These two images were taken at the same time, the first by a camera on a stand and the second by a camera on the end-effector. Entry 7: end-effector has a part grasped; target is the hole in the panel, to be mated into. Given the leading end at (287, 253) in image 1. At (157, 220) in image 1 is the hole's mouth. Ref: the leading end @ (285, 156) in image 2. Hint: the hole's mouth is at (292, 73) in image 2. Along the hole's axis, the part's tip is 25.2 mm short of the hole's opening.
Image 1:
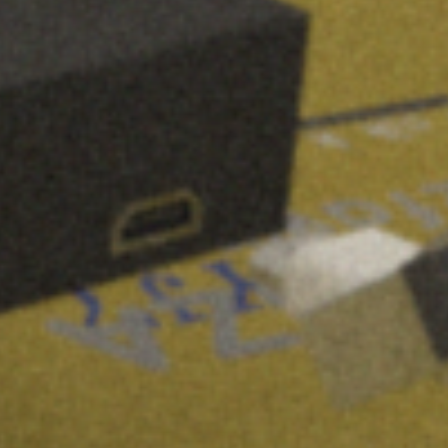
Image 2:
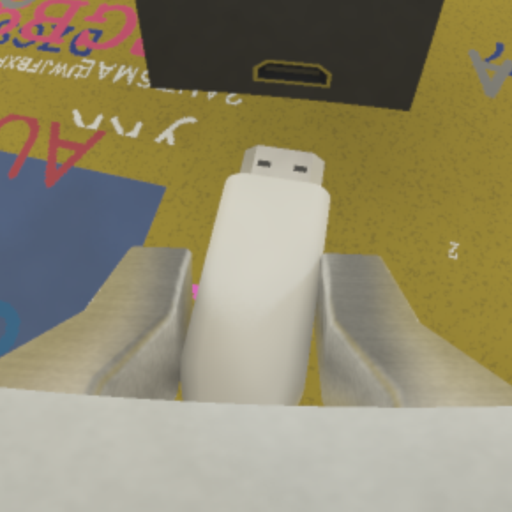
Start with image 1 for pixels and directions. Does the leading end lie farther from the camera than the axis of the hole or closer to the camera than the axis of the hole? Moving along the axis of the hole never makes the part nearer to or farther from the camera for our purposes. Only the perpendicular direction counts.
Closer

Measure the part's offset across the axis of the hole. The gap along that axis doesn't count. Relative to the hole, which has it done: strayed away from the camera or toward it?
toward

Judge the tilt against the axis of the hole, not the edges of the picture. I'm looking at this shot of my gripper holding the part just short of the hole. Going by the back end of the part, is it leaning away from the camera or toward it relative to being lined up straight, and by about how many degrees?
Toward the camera, 6°

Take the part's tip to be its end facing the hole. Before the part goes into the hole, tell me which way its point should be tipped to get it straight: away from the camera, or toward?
Toward

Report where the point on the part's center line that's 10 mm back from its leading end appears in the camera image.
(336, 274)

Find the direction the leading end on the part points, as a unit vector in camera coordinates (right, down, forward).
[-0.53, -0.30, 0.80]

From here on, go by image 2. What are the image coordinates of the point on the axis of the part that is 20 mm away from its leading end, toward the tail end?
(266, 250)

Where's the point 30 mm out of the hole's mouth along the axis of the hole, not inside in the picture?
(280, 193)

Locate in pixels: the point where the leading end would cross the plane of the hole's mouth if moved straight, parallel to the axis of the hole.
(294, 57)

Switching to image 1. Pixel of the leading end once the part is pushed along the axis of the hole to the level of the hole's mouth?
(160, 190)
